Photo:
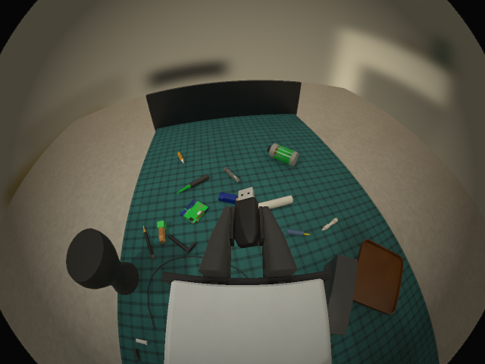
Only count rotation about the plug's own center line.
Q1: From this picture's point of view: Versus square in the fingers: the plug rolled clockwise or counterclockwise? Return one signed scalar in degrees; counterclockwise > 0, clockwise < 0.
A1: 23.5

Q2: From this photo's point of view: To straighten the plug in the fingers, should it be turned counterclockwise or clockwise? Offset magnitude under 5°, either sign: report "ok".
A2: Clockwise

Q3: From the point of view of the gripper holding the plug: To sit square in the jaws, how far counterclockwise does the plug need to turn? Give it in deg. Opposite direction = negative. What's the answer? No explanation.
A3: -23.5

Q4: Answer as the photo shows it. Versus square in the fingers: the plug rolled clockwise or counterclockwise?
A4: Counterclockwise
